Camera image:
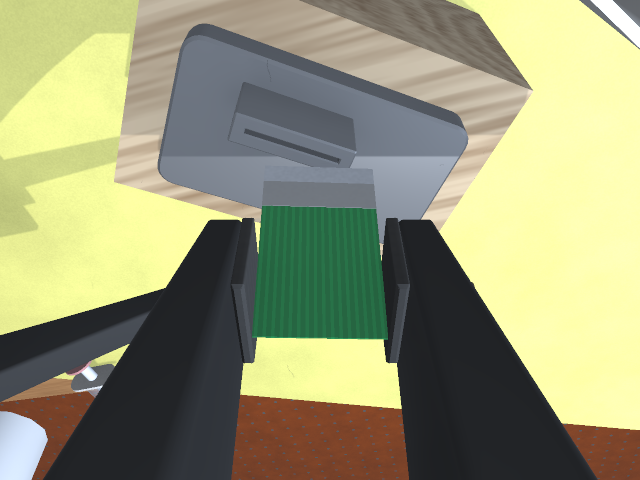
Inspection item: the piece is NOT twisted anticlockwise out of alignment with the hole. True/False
False

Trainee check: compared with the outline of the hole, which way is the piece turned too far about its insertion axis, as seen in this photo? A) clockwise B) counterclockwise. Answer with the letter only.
B

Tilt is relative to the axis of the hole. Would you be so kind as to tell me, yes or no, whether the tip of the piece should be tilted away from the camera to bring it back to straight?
Yes

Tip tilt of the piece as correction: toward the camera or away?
As correction, the tip should be tilted 12° away from the camera.

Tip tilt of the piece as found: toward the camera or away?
As found, the tip is tilted 12° toward the camera.

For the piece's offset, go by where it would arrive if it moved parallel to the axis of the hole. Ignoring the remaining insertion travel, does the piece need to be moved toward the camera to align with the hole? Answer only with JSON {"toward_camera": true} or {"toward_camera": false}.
{"toward_camera": false}

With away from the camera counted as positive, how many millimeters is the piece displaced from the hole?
-3 mm

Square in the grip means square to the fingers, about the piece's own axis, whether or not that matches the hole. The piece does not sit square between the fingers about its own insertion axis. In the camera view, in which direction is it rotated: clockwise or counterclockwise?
Clockwise

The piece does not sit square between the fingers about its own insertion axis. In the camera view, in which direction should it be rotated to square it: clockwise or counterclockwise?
Counterclockwise

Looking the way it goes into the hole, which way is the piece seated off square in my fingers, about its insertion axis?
Clockwise

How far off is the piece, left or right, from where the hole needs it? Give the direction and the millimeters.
6 mm right
